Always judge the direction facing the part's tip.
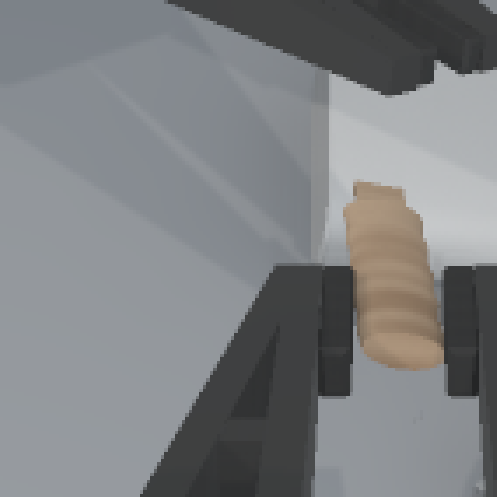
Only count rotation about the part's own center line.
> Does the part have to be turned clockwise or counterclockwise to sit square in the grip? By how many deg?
13° clockwise
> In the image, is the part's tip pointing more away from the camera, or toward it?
away
